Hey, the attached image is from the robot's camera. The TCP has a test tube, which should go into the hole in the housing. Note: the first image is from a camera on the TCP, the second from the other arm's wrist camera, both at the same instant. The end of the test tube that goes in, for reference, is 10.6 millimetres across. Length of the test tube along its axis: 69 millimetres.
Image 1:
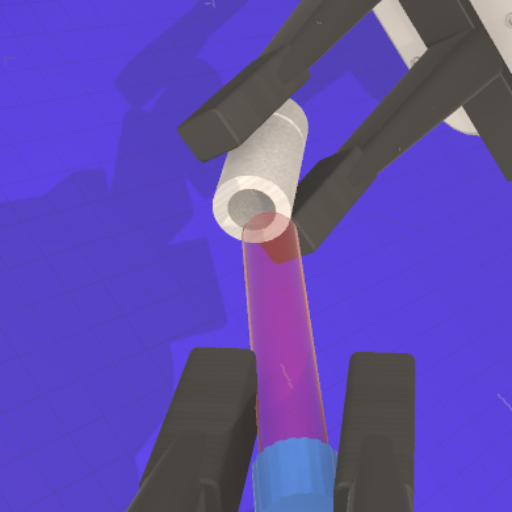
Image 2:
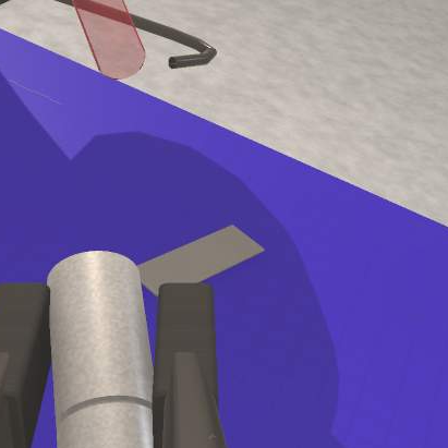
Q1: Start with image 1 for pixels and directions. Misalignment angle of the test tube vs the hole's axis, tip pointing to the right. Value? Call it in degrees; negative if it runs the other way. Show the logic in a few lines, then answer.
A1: Tip at (269, 232)
50 mm back along its center line: (291, 425)
If it were straight, that would be at (229, 407)
The difference has a component of 64.8 px to the right
At about 6.48 px/mm, that's 64.8 / 6.48 = 10.0 mm
Its tail end leans asin(10.0 / 50) = 12° that way, so its tip points to the left
So: -12

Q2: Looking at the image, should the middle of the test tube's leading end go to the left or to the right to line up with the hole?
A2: Left

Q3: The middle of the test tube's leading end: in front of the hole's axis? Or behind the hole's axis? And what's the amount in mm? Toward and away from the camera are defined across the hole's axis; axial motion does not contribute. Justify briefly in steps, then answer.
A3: Image 1: tip at (269, 232), hole at (251, 209)
Image 2: tip at (122, 62), hole at (93, 280)
Let g be the gap along the axis, d the offset away from image 1's camera, and s the offset to the right in image 1
s ≈ 4.6 mm
In image 1 it looks 3.2 mm out along the axis: 0.54 g + 0.84 d - 0.01 s = 3.2
In image 2 it looks 44.7 mm out along the axis: 0.8 g - 0.46 d + 0.39 s = 44.7
Solving: g = 40.8 mm, d = -22.4 mm
So: 22.4 mm in front

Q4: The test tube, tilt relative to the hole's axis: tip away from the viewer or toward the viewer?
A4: Toward

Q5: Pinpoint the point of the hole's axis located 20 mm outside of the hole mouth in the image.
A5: (239, 257)

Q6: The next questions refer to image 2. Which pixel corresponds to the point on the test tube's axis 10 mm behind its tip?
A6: (109, 30)

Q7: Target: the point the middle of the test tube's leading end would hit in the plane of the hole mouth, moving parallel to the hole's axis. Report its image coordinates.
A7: (145, 208)

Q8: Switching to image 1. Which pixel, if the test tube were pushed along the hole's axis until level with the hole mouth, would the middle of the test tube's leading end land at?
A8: (291, 133)

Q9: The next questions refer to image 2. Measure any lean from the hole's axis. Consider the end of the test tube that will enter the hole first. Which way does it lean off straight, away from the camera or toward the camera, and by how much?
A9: Away from the camera, 6°

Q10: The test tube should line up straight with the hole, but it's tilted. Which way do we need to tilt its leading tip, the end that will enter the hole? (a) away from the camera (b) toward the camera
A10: b
